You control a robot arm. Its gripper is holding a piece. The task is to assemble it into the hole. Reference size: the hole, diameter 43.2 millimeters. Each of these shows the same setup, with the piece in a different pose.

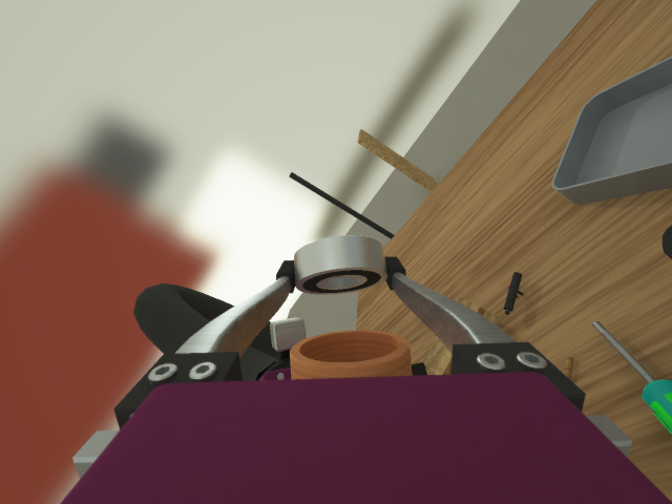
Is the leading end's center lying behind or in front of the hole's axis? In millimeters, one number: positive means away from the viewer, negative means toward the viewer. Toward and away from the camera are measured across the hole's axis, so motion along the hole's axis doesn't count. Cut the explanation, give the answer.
7

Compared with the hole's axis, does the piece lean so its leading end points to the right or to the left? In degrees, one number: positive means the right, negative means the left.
3
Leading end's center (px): [341, 282]
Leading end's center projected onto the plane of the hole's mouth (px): [346, 340]
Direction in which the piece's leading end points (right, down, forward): [0.11, 0.92, -0.37]
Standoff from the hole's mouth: 26 mm

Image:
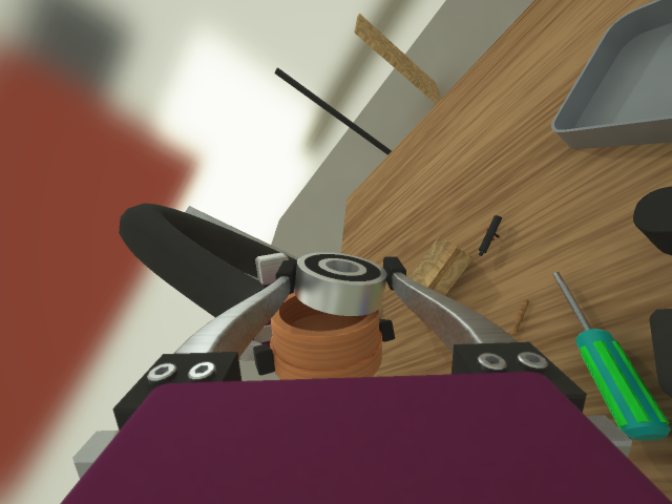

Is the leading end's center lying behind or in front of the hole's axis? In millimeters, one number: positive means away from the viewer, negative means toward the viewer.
3

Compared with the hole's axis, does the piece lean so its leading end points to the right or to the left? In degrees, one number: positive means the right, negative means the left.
-10
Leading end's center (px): [338, 293]
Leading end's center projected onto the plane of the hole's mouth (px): [338, 303]
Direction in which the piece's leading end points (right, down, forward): [-0.14, 0.95, 0.28]
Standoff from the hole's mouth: 5 mm

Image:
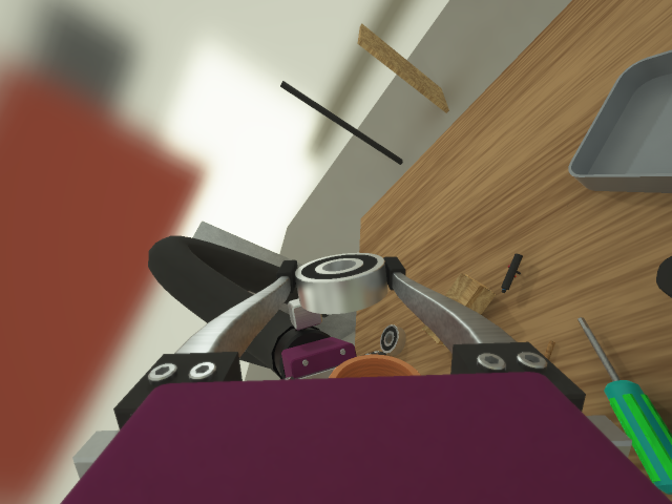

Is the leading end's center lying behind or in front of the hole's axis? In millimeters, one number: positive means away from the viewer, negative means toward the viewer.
-1

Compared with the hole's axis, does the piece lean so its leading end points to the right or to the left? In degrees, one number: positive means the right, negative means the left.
4
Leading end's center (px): [343, 293]
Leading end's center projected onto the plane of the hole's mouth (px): [350, 385]
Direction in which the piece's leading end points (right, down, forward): [0.15, 0.96, 0.24]
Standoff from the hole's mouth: 52 mm

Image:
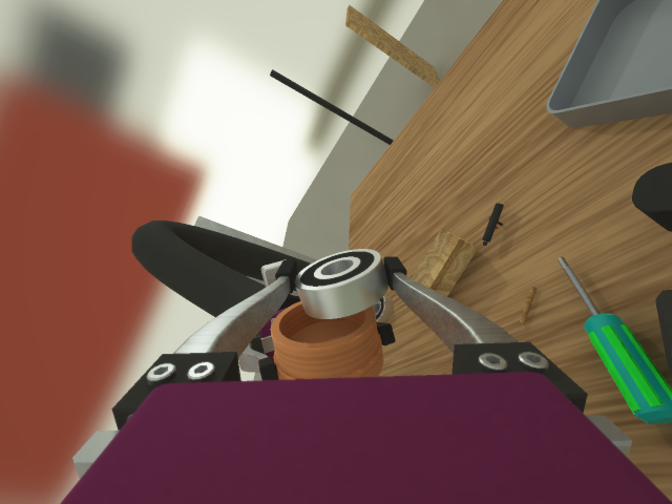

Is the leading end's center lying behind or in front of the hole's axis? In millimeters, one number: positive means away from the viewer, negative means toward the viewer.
1

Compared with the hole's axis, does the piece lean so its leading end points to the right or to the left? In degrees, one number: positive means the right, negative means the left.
10
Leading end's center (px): [345, 293]
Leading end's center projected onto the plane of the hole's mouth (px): [348, 312]
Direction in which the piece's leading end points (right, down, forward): [0.29, 0.91, 0.30]
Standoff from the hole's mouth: 10 mm

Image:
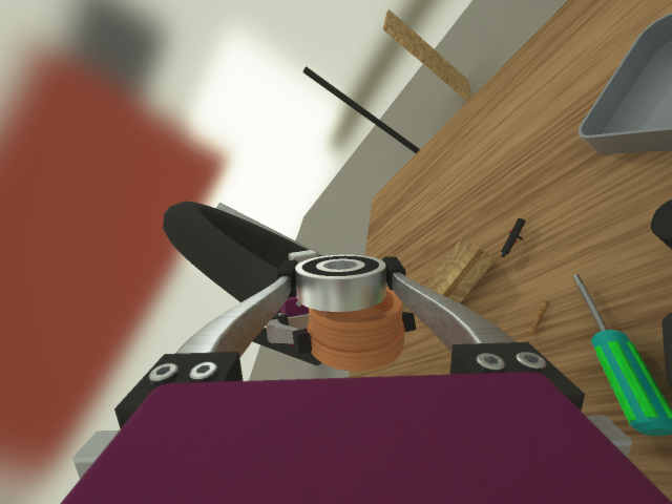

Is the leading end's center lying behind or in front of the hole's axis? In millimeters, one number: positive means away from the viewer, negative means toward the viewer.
-19

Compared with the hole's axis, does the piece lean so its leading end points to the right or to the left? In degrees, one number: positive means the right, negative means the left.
0
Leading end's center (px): [341, 293]
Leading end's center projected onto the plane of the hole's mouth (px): [342, 316]
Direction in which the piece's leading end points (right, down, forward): [0.04, 0.98, 0.22]
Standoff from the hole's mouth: 12 mm

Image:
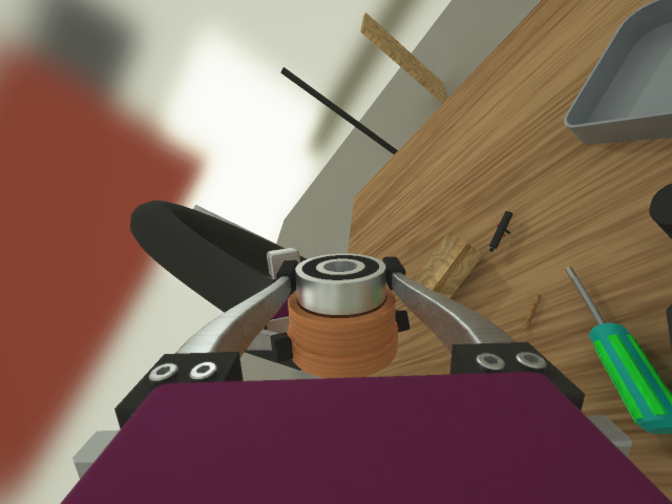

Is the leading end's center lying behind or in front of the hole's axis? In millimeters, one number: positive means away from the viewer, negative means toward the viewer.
0

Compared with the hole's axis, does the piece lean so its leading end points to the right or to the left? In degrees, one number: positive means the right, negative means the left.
0
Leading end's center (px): [341, 294]
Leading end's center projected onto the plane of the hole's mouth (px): [341, 296]
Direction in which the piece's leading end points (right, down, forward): [0.04, 0.96, 0.27]
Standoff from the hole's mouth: 1 mm

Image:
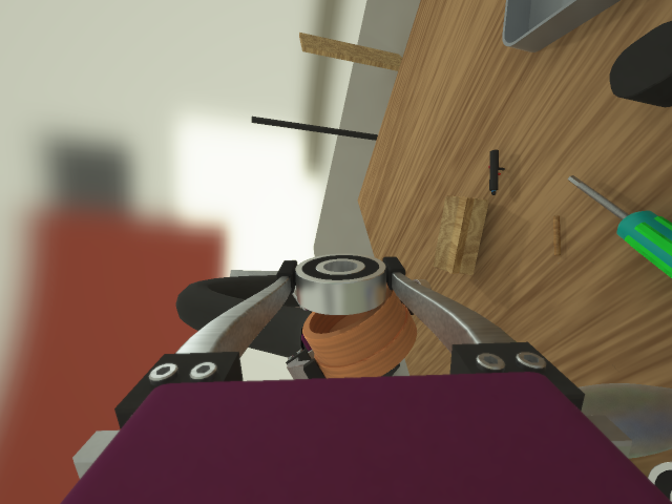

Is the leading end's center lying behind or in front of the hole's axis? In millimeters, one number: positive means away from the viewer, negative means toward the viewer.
-7

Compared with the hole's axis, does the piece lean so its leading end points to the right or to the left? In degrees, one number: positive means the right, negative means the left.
-25
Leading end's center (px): [341, 294]
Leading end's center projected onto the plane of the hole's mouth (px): [350, 310]
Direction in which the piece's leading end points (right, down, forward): [0.04, 0.96, 0.27]
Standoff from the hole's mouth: 9 mm
